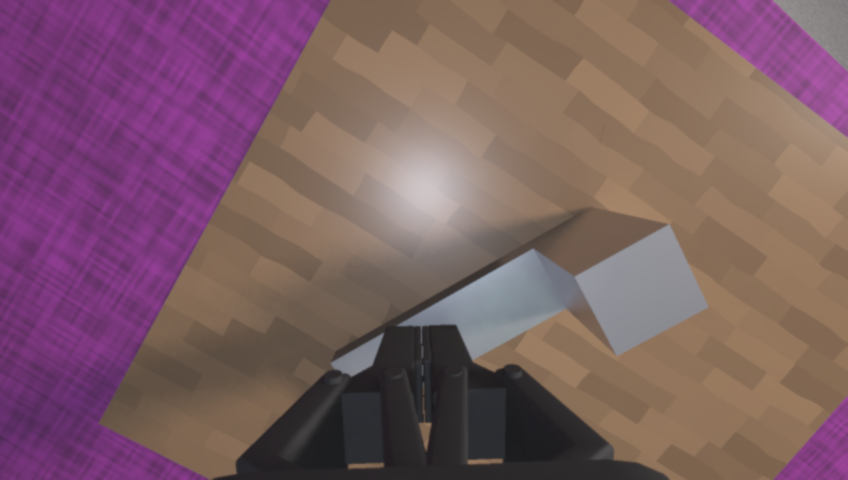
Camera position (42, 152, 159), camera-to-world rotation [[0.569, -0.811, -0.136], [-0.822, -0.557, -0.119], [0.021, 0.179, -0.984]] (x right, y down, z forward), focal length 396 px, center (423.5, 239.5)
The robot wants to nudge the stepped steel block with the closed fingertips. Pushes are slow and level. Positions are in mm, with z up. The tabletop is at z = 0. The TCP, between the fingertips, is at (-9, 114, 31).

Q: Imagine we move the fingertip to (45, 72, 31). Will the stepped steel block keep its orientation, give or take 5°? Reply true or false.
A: true
